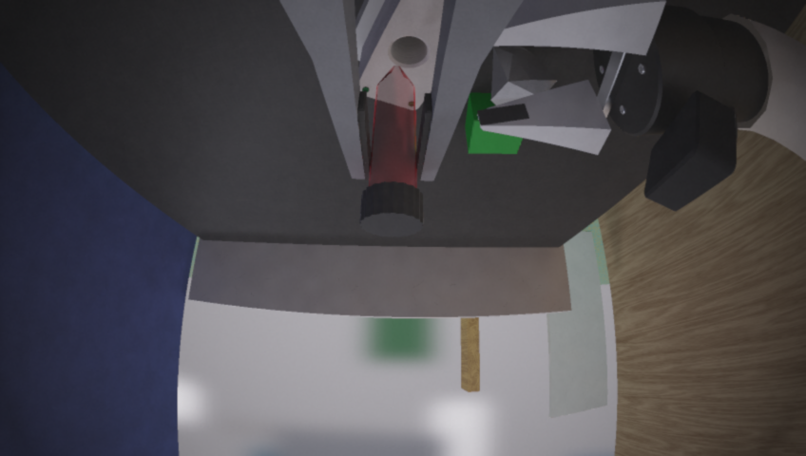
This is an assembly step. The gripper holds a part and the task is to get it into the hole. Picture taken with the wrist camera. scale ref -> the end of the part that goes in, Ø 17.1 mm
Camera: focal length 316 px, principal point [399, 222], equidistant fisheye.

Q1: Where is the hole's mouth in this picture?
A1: [409, 52]

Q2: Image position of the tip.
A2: [396, 68]

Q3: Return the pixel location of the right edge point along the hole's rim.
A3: [427, 52]

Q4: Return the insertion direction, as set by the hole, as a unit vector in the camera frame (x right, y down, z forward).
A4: [0.02, -0.92, 0.39]

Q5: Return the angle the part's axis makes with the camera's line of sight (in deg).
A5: 39 degrees

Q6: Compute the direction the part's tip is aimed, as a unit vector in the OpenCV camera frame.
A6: [0.02, -0.92, 0.39]

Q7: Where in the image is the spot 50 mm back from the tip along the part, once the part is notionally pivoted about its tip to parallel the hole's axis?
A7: [393, 153]

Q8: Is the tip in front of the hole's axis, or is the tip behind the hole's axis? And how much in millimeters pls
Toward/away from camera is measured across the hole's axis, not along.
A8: in front, 1.9 mm

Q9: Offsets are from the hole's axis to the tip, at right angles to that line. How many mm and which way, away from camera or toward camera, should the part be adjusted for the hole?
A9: 1.9 mm away from the camera.

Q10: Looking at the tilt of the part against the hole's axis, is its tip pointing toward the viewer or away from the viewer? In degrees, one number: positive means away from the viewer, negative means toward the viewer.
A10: 0
